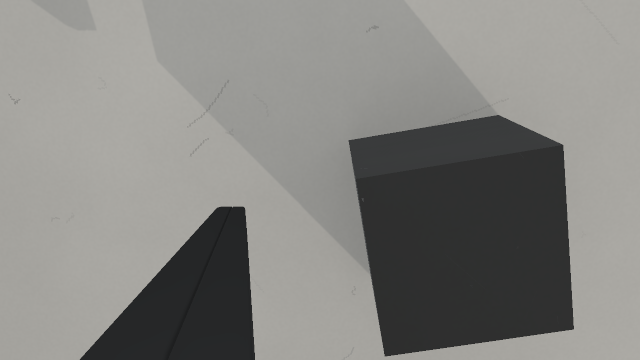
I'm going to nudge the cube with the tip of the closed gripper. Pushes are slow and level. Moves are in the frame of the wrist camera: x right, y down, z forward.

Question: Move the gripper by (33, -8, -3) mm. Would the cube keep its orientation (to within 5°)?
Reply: No

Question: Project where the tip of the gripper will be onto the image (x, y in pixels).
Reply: (427, 170)

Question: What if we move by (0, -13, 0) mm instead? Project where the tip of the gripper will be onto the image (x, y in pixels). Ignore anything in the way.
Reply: (233, 143)
